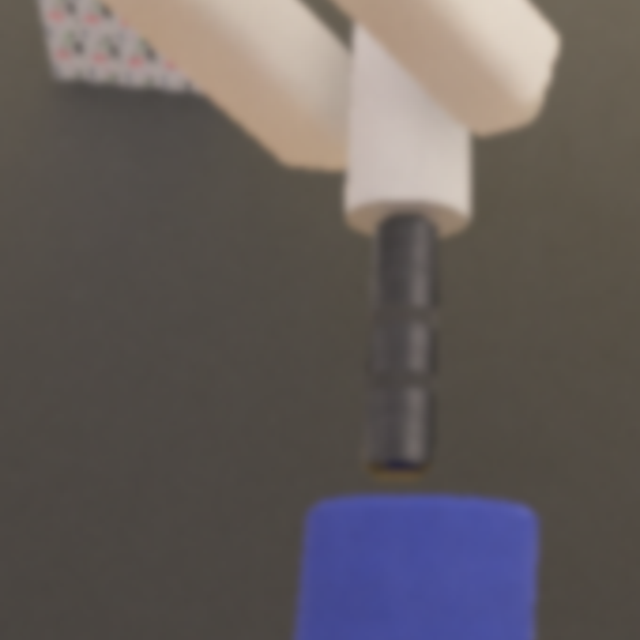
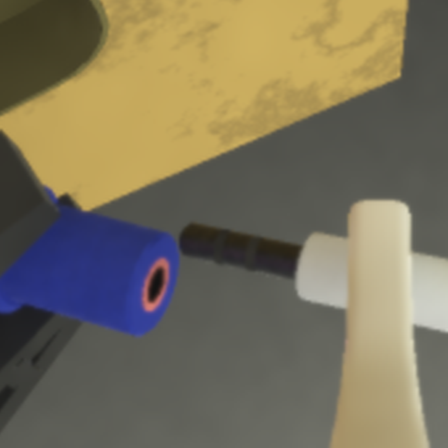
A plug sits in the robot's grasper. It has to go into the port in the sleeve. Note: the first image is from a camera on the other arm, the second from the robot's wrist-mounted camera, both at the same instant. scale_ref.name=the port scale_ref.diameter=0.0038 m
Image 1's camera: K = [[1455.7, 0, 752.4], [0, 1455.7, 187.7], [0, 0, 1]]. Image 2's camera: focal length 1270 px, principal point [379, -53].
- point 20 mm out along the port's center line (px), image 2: [336, 334]
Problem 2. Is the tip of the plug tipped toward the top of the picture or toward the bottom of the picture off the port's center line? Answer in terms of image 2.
down
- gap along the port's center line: 2.2 mm
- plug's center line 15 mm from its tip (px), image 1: [407, 202]
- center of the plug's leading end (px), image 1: [398, 476]
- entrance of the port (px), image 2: [155, 284]
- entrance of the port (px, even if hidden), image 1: [425, 509]
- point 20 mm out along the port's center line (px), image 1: [453, 120]
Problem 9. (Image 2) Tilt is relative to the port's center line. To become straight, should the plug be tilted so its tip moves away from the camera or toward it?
It should be tilted so its tip moves toward the camera.
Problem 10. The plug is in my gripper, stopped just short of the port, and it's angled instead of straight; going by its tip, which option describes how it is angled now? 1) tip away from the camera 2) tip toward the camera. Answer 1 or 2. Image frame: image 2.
1
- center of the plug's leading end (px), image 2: [184, 238]
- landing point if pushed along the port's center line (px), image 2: [165, 233]
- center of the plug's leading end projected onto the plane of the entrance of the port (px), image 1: [394, 520]
